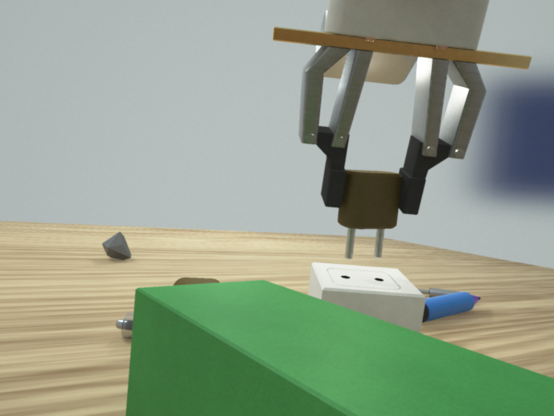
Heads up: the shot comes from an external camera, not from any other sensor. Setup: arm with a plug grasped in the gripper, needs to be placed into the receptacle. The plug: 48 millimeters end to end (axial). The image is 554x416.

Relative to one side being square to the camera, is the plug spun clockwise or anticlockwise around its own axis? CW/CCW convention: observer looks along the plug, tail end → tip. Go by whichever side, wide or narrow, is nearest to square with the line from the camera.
Anticlockwise

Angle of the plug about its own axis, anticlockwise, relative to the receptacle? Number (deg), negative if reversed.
+18.7

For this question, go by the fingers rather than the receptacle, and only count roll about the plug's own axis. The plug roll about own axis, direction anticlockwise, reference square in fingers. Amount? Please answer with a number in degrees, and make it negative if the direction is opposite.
+18.6

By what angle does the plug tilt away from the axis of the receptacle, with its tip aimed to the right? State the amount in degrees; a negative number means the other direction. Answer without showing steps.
+1.4

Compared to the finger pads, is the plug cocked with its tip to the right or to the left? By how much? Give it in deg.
Right, 1.5 degrees

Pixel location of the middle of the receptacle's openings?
x=362, y=278

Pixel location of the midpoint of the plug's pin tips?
x=363, y=257

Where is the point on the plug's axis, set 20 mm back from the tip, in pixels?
x=367, y=222

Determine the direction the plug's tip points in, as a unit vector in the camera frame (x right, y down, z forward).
[-0.07, 0.98, 0.16]

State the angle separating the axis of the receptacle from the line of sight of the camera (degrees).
72.4 degrees

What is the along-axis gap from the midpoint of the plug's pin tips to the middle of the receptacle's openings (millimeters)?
11 mm

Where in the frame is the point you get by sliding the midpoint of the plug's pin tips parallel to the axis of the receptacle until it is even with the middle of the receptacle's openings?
x=360, y=275
